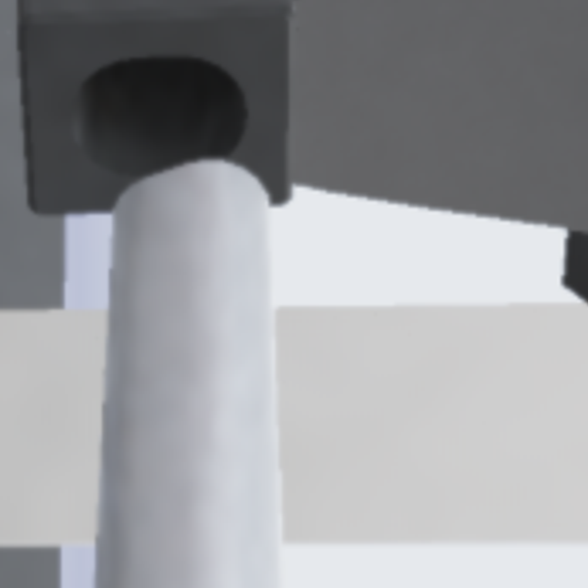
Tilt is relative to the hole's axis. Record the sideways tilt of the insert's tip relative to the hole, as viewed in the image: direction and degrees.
Right, 3.1°
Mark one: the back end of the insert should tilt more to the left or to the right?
right
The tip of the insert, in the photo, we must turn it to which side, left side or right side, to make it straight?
left
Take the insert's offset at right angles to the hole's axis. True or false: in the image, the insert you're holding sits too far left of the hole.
False
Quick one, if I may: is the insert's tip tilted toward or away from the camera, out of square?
Toward
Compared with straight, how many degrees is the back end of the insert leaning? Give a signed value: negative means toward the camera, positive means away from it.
+3.3°
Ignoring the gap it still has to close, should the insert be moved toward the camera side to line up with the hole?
Yes
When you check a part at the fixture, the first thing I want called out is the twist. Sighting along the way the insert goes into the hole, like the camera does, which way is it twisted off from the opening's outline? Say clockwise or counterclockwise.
counterclockwise
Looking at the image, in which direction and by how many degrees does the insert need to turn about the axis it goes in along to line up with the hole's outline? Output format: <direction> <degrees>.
clockwise 21.2
